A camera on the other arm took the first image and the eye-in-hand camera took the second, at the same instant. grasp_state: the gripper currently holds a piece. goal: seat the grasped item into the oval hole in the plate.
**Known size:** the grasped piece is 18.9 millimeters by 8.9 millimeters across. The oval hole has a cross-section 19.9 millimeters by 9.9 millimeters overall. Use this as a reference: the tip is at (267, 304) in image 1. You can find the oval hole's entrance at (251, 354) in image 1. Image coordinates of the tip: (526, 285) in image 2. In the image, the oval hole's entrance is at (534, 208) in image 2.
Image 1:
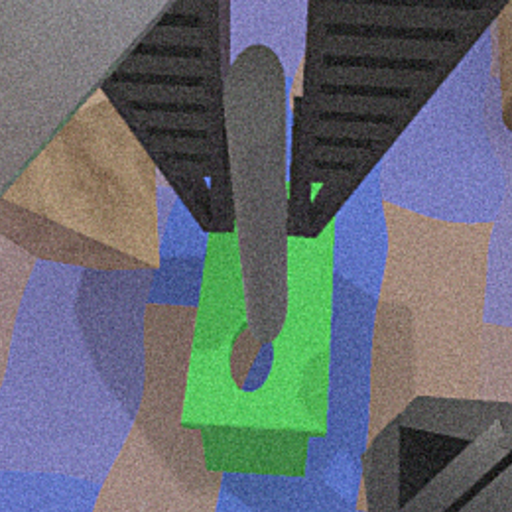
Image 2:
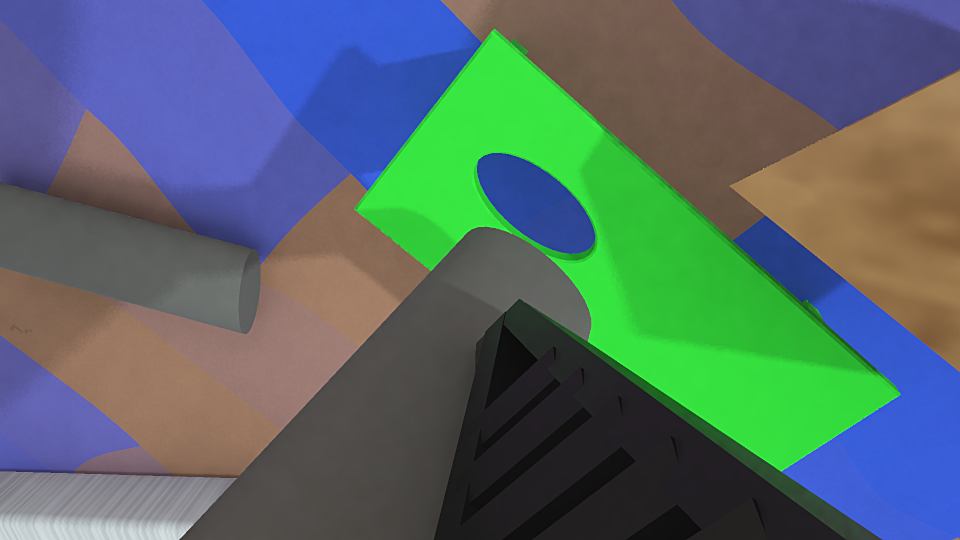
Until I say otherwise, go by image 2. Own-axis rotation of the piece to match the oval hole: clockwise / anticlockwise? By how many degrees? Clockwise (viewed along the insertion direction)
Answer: 1 degree clockwise

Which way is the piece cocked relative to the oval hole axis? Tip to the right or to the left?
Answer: right

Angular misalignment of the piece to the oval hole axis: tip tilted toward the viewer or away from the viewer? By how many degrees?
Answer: 5 degrees away

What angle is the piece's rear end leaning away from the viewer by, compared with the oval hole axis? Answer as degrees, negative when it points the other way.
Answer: -5

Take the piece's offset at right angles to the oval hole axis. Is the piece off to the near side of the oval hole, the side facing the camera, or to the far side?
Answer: far

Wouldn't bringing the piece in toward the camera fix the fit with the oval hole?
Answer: Yes
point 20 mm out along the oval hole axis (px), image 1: (250, 296)
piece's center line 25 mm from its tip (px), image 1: (262, 229)
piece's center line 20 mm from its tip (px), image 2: (486, 362)
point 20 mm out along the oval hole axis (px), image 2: (515, 273)
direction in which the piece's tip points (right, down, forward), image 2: [0.25, -0.33, 0.91]
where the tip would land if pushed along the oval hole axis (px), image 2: (538, 240)
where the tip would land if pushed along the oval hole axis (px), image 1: (266, 343)
